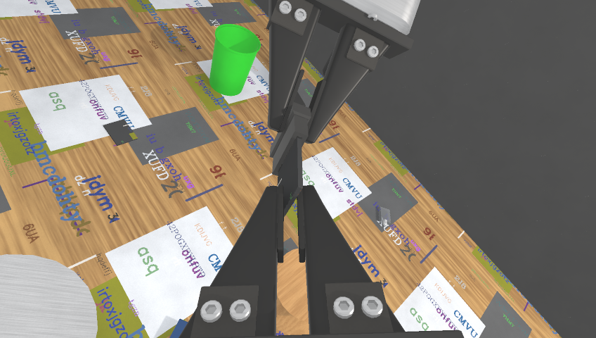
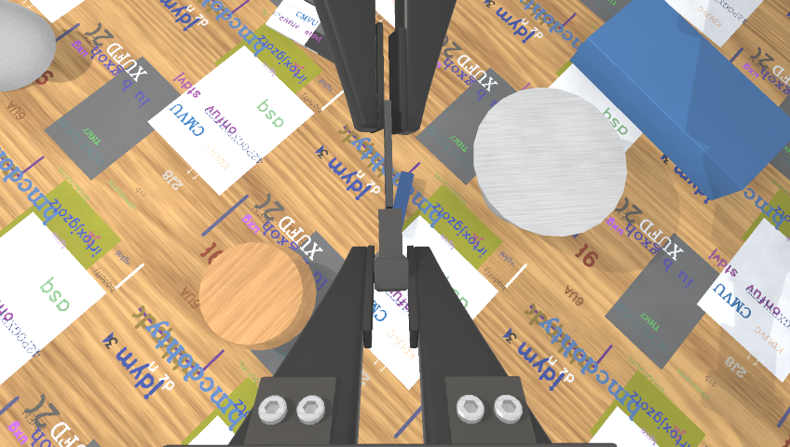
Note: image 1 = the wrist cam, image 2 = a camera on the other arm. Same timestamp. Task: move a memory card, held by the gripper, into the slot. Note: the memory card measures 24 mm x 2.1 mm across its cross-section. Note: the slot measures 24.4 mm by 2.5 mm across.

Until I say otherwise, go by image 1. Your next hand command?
It's lined up and straight, so slide it straight in.
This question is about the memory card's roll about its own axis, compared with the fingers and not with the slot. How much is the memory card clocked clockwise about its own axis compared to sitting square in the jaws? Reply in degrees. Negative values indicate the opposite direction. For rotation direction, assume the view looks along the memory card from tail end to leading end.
23.8
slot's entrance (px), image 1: [289, 156]
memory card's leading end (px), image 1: [289, 156]
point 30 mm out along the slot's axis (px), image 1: [288, 201]
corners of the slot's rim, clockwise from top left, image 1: [297, 136], [302, 137], [282, 174], [277, 172]
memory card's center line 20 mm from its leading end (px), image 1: [288, 185]
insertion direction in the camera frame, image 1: [-0.01, -0.66, 0.75]
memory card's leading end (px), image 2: [389, 209]
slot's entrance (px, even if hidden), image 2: [388, 210]
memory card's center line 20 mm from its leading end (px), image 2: [387, 147]
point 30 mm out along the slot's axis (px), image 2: [387, 118]
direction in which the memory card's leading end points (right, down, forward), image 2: [0.02, 1.00, -0.02]
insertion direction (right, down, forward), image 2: [0.02, 1.00, -0.02]
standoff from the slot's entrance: 0.6 mm
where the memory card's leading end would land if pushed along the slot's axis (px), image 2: [389, 210]
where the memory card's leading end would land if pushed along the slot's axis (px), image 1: [289, 156]
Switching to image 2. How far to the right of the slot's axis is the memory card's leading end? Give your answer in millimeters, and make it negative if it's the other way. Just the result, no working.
0.0
